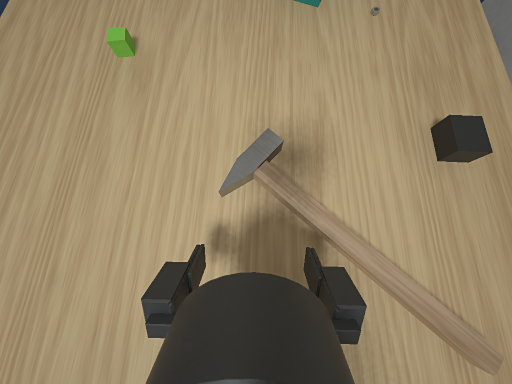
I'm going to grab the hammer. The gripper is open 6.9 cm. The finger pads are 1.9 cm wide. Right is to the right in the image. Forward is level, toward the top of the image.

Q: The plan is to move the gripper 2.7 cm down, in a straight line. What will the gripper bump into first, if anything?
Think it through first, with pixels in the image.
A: Path of the gripper's tip: [254, 256] to [255, 256]
Height above the table: 4.7 cm to 2.0 cm
Nothing is in the way.
Answer: Nothing

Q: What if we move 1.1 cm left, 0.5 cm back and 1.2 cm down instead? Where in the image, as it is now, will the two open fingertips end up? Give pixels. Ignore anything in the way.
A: [193, 261] and [286, 264]
